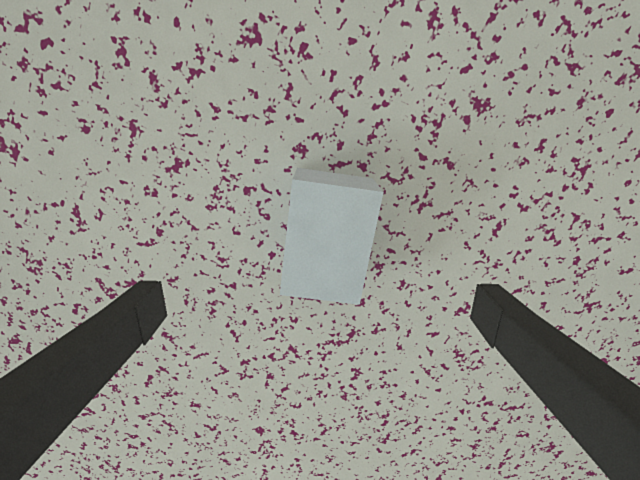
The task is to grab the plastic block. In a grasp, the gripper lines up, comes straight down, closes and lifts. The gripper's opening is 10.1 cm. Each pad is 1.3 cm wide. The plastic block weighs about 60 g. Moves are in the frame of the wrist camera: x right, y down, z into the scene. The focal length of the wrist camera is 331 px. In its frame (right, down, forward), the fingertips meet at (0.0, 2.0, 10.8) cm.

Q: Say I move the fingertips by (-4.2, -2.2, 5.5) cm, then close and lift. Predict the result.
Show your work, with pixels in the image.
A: Open fingertips: (132, 234) and (336, 236)
Their height above the table: 1.5 cm
Way in: a finger hits the plastic block at (339, 234).
Answer: A finger hits the plastic block on the way in.
